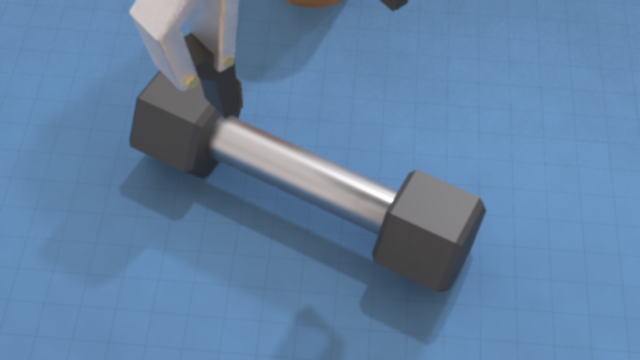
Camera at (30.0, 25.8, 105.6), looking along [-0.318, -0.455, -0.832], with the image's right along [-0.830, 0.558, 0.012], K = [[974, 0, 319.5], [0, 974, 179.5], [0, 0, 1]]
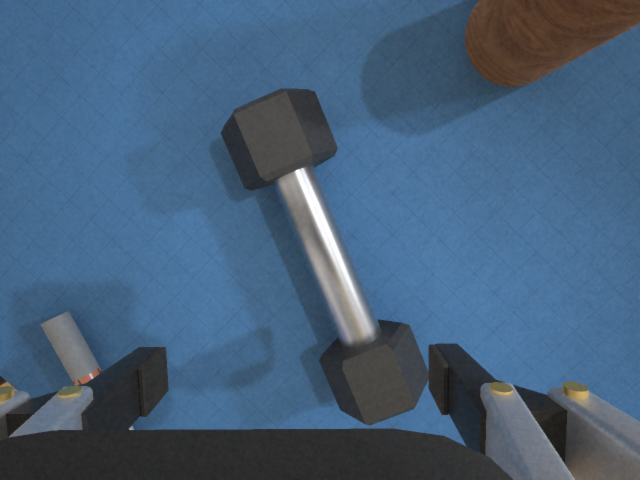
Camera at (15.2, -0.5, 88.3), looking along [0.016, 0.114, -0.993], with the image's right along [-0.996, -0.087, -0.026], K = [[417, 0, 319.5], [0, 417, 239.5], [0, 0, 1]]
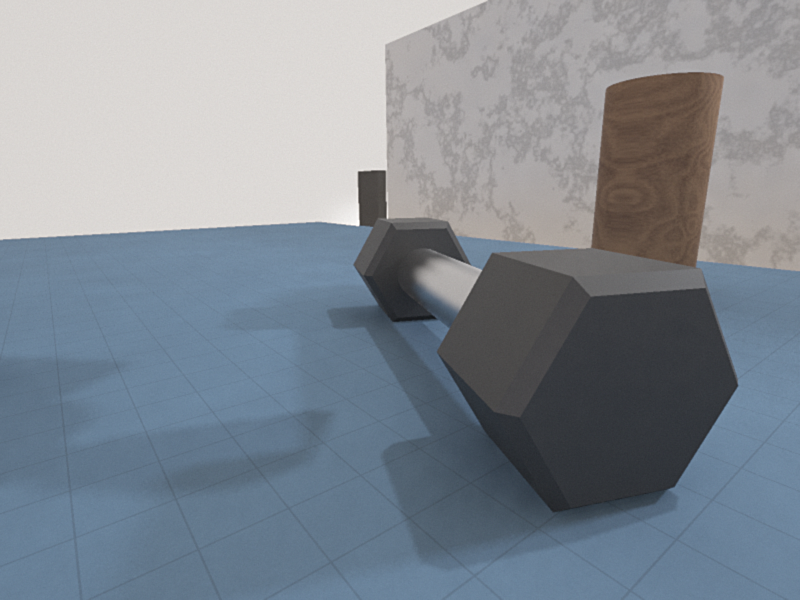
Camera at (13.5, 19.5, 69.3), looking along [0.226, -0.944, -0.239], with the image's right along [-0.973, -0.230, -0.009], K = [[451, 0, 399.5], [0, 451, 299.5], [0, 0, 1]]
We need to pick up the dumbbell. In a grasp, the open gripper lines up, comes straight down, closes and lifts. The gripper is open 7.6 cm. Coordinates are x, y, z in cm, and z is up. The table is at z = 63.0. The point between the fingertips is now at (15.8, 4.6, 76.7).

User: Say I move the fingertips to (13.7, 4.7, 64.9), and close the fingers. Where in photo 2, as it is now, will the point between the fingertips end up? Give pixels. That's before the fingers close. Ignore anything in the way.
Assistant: (350, 286)

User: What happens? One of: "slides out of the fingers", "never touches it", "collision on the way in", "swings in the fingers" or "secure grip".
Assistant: swings in the fingers

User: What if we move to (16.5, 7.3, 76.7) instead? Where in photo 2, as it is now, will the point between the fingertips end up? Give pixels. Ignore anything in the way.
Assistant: (264, 451)

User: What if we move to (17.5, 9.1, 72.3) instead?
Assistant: (253, 422)
